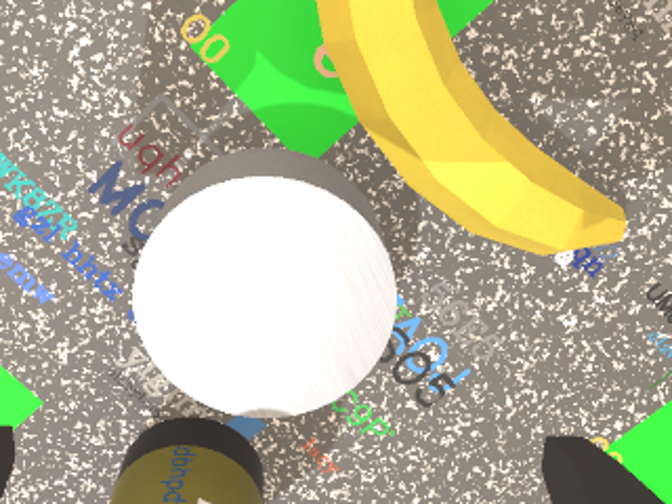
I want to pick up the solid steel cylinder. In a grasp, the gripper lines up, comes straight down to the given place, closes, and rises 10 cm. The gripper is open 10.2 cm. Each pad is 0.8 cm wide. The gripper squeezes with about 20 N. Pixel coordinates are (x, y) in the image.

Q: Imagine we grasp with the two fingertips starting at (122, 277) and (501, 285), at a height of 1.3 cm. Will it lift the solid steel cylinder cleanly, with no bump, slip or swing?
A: Yes.
